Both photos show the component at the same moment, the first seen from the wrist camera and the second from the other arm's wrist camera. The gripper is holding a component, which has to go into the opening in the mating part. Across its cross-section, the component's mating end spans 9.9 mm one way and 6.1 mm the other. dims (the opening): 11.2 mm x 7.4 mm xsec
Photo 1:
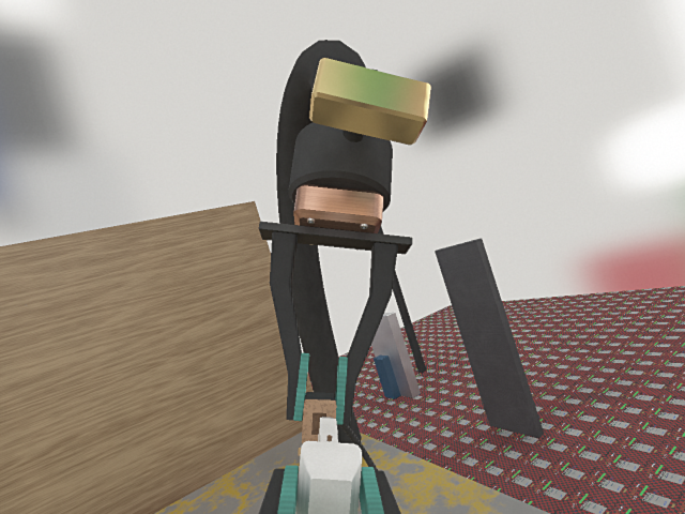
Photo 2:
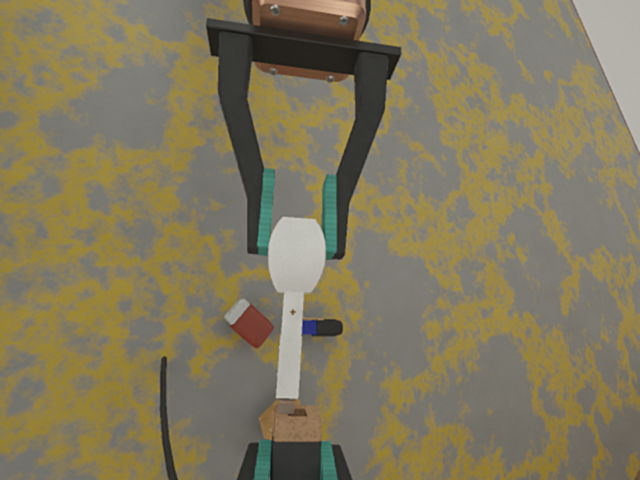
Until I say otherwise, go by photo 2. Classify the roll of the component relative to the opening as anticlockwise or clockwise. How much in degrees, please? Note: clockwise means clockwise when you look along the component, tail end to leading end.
Clockwise, 2°

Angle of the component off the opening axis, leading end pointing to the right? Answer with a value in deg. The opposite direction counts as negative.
-1

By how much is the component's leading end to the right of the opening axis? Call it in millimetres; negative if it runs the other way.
-4

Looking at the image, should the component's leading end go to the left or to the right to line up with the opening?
Right

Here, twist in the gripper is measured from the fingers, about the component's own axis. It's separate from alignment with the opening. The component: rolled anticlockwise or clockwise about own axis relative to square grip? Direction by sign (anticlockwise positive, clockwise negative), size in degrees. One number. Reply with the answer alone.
-2
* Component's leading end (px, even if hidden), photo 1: (326, 426)
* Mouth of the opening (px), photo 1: (319, 423)
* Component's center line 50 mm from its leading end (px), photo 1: (328, 467)
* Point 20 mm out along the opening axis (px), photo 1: (319, 437)
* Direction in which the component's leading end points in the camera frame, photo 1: [-0.05, 0.11, 0.99]
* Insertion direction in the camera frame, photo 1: [-0.06, 0.11, 0.99]
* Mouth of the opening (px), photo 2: (296, 412)
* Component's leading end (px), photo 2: (285, 410)
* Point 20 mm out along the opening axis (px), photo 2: (299, 358)
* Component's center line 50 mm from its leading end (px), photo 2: (294, 283)
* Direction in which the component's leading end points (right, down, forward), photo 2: [-0.05, 0.98, -0.20]
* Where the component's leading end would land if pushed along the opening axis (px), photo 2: (285, 411)
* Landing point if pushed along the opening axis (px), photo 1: (326, 426)
